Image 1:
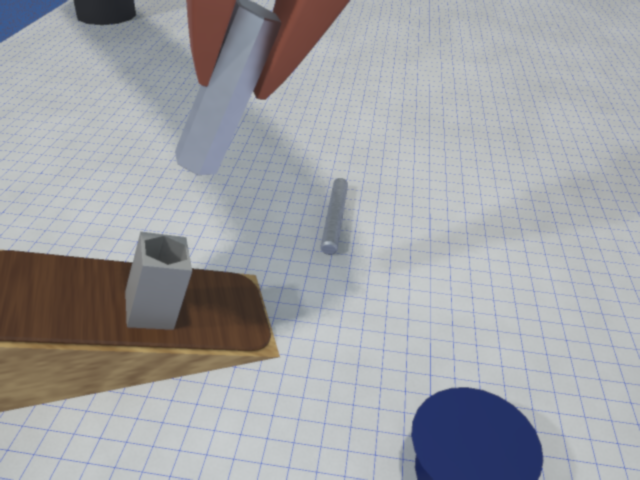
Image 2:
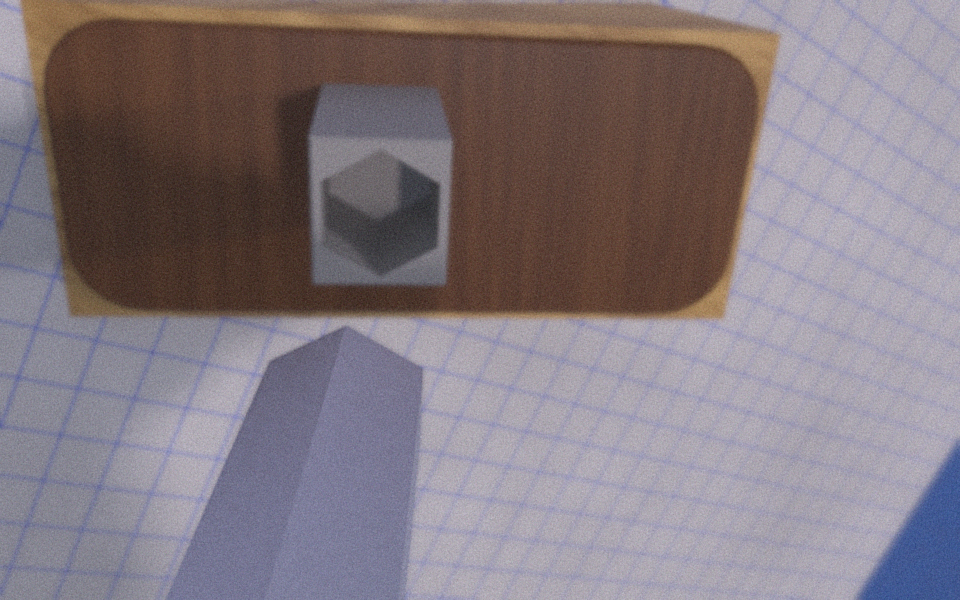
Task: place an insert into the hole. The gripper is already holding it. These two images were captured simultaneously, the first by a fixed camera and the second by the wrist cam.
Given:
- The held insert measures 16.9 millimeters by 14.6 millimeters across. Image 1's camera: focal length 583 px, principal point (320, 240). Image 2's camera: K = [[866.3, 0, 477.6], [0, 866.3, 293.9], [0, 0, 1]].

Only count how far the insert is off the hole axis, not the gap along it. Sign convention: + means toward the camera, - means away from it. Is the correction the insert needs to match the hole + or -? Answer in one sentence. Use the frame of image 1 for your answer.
The correction is +.
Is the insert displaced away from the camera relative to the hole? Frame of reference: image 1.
Yes
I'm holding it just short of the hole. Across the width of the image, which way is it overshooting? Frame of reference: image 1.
To the right.
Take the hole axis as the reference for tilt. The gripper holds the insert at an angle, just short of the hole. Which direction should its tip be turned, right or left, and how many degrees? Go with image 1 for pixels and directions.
Right, 6 degrees
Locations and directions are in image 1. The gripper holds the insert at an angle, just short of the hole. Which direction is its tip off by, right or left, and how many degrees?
Left, 6 degrees
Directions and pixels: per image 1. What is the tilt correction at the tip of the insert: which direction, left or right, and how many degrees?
Right, 6°
